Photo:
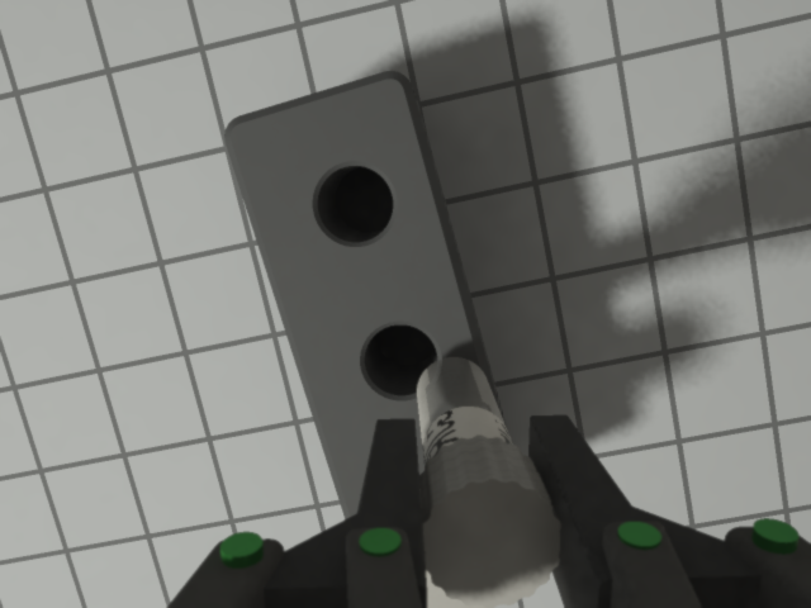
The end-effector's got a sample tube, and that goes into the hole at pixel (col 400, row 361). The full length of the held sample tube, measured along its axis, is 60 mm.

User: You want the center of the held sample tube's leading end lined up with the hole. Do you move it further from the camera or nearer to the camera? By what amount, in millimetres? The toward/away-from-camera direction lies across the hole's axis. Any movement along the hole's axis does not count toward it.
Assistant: nearer, 4.2 mm
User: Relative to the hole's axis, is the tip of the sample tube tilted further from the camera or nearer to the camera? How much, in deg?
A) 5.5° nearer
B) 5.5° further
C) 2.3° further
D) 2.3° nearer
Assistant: D
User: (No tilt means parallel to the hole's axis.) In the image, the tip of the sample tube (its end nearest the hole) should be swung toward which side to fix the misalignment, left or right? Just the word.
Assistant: right
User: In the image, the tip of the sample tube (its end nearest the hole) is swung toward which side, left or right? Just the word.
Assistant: left
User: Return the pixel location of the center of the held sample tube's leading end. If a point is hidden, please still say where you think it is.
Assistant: (452, 389)
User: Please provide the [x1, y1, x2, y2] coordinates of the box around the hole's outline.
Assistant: [364, 325, 437, 396]
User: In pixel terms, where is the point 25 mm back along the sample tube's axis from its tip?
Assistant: (464, 438)
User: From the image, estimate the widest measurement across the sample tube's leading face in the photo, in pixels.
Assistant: 64 px
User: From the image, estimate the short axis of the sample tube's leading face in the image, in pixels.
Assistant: 60 px
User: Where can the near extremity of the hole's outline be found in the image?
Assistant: (403, 325)
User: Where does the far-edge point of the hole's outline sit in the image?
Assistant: (398, 396)
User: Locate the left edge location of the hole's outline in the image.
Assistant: (364, 358)
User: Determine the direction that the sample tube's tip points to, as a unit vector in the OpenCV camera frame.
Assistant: [-0.02, -0.23, 0.97]
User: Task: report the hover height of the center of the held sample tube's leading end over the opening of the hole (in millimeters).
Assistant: 3.7 mm
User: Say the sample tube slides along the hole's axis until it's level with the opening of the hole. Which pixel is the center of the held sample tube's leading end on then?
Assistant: (452, 384)
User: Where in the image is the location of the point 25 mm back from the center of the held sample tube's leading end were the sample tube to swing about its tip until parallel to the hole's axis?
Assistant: (454, 431)
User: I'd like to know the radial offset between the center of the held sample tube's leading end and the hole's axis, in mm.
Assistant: 12.3 mm
